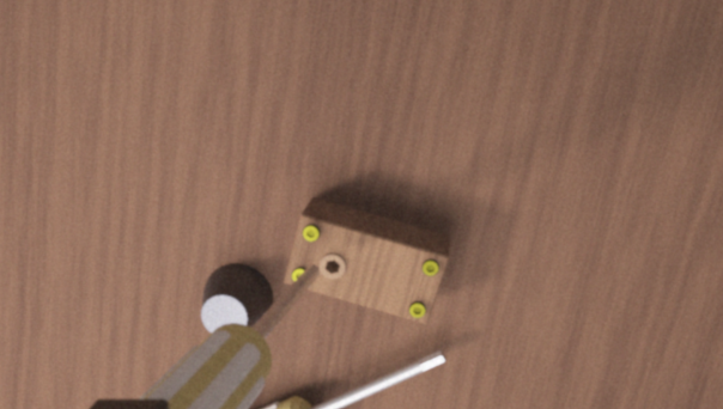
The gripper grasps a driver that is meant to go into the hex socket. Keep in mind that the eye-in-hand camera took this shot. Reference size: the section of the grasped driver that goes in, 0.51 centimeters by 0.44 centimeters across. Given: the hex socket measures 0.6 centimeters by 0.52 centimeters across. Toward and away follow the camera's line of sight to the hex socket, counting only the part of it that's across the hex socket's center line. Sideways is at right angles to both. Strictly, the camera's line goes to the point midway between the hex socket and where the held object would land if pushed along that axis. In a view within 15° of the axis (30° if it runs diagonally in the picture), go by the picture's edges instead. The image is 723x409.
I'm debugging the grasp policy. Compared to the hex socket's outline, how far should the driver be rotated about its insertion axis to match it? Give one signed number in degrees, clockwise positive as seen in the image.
15°
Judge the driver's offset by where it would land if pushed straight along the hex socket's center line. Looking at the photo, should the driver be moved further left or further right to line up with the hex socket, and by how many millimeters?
Further right, 5.5 mm
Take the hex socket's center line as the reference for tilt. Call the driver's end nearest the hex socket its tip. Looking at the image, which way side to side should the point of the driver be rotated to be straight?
Left
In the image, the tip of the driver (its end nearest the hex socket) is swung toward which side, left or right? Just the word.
right
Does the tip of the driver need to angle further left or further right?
Further left
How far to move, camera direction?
0.9 mm away from the camera.
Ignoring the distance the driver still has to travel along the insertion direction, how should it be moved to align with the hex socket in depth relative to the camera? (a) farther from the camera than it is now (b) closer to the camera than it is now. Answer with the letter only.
a
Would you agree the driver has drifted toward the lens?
Yes
